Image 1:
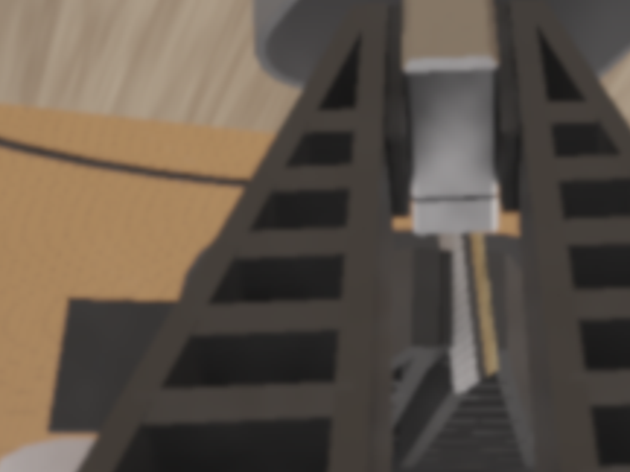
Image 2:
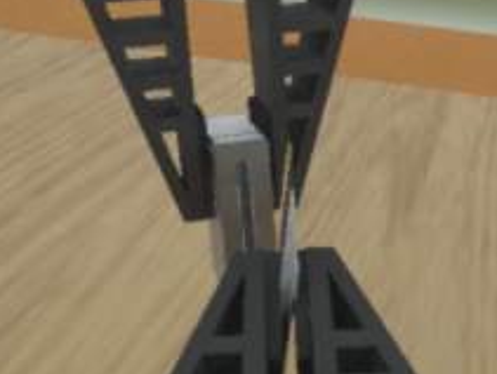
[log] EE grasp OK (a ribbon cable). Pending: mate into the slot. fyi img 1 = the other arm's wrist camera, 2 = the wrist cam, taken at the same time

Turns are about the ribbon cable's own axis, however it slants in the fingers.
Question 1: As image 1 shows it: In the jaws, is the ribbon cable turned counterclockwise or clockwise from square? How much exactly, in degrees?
Counterclockwise, 7°

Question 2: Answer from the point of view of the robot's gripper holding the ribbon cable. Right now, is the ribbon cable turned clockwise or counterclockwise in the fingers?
Clockwise

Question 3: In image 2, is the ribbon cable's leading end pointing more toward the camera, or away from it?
Away
